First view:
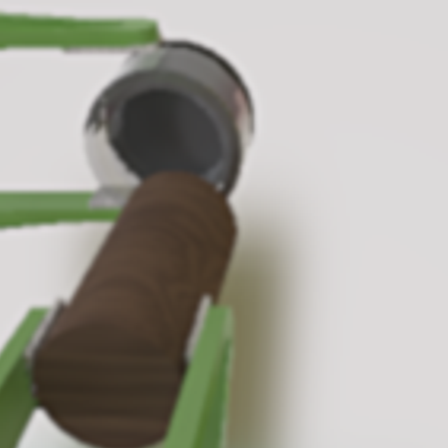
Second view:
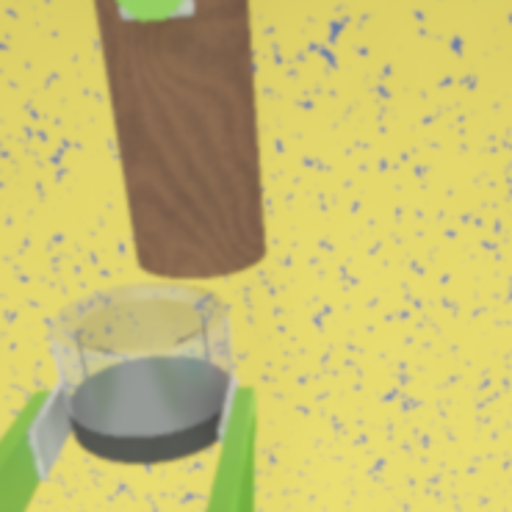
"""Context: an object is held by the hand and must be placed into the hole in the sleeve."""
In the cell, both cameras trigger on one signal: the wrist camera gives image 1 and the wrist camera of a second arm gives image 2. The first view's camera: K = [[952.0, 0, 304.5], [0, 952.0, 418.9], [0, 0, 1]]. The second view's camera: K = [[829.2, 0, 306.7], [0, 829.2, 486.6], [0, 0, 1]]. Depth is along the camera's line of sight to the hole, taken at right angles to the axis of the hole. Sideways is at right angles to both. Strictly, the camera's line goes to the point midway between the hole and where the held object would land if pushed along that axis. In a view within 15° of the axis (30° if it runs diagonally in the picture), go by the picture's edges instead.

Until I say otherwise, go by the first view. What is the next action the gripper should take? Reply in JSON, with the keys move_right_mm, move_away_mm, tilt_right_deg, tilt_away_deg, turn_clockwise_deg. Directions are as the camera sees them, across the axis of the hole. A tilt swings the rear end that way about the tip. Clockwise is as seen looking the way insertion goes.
{"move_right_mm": -10.0, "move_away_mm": -9.2, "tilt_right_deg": 0, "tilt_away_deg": 0, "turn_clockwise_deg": 0}
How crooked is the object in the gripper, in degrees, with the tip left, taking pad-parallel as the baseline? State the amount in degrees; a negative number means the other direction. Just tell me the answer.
-1
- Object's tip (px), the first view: (180, 226)
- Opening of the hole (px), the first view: (162, 150)
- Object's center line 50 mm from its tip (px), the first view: (127, 348)
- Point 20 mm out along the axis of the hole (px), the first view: (143, 186)
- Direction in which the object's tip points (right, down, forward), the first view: [0.08, -0.58, 0.81]
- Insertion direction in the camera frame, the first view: [0.07, -0.58, 0.81]
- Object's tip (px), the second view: (202, 254)
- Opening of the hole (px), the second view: (139, 315)
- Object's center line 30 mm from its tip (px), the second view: (181, 81)
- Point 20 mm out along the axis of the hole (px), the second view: (121, 211)
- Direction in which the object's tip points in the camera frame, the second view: [0.04, 0.80, 0.59]
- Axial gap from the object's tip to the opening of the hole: 10.1 mm
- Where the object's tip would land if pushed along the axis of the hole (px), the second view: (207, 304)
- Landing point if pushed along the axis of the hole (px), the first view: (188, 207)
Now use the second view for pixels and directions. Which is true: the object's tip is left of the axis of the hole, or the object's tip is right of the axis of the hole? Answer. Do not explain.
Right
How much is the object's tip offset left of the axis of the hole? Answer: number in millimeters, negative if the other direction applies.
-13.5
